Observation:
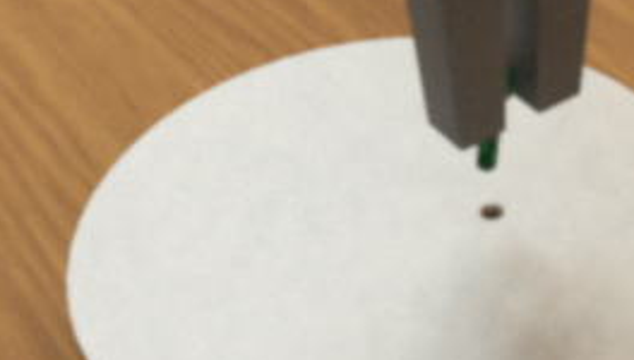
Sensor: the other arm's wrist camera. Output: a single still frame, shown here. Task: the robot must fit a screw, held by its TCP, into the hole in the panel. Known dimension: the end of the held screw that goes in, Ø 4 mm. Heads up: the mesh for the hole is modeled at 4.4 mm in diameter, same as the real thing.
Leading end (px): (486, 165)
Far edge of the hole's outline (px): (491, 203)
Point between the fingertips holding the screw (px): (504, 107)
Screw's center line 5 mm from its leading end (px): (488, 142)
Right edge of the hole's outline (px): (504, 210)
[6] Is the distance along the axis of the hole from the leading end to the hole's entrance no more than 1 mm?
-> No
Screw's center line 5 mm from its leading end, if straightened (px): (484, 141)
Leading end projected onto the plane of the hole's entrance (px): (488, 208)
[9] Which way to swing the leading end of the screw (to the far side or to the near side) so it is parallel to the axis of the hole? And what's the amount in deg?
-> Can't tell exactly from this view: probably between 25° to the near side and 4° to the far side. I'd look again from closer, or from another side.
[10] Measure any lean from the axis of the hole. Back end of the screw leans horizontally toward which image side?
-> Right
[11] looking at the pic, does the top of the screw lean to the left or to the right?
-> right
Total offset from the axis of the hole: 1.1 mm
